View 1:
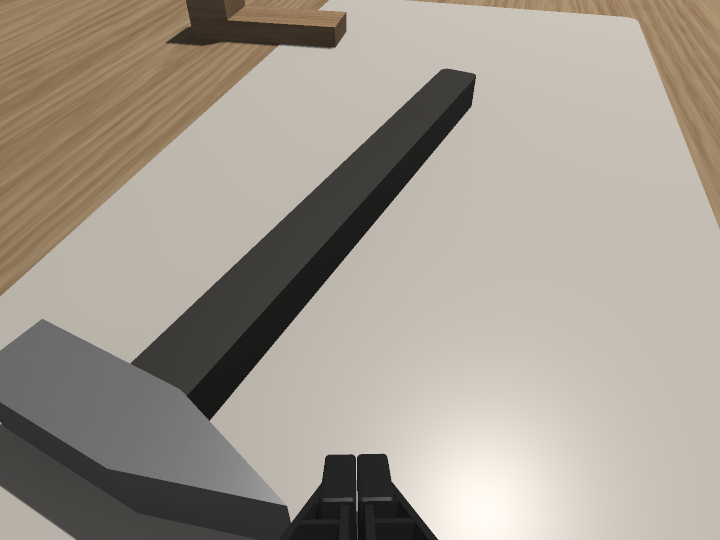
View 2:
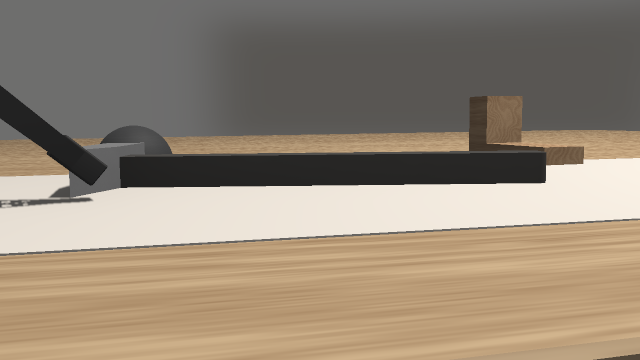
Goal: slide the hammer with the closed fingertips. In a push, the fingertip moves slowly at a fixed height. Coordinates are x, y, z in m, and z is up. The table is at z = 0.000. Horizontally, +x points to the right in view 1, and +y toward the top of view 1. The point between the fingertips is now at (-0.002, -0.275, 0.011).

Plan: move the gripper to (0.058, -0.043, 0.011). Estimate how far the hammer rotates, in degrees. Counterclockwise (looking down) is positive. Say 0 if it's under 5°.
0
